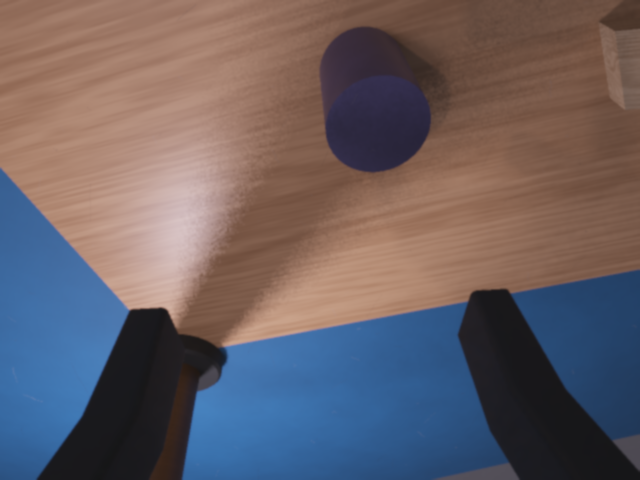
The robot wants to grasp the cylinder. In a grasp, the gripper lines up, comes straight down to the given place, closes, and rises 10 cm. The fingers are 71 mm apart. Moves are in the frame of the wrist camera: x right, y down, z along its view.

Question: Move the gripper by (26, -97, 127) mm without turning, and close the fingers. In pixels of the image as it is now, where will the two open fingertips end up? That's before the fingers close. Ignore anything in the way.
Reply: (303, 103) and (433, 97)

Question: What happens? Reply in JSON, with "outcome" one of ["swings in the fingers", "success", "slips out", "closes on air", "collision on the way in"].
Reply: {"outcome": "success"}
